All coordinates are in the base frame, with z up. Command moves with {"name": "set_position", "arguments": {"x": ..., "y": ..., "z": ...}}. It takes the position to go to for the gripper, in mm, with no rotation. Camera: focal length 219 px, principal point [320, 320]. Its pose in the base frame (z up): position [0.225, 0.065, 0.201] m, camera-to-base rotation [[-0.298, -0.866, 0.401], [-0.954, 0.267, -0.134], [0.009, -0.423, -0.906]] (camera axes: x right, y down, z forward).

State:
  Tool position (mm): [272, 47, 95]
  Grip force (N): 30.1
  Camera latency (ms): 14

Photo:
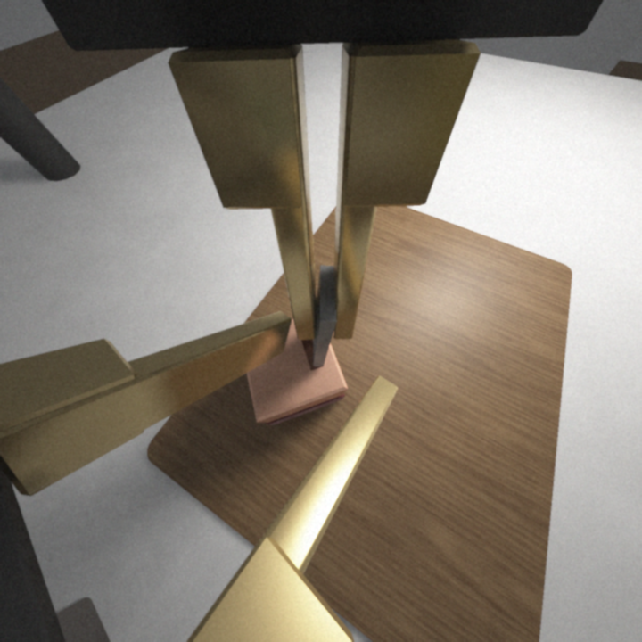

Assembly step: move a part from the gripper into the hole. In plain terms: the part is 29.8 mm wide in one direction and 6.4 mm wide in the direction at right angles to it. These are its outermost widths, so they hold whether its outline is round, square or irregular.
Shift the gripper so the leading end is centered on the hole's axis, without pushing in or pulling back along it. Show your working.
Now at [272, 47, 95]
Move by [1, 6, 0]
x: 272 + 1 = 273
y: 47 + 6 = 53
z: 95 + 0 = 95
=> {"name": "set_position", "arguments": {"x": 273, "y": 53, "z": 95}}

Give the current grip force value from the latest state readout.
30.1 N

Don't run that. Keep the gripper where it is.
{"name": "set_position", "arguments": {"x": 272, "y": 47, "z": 95}}
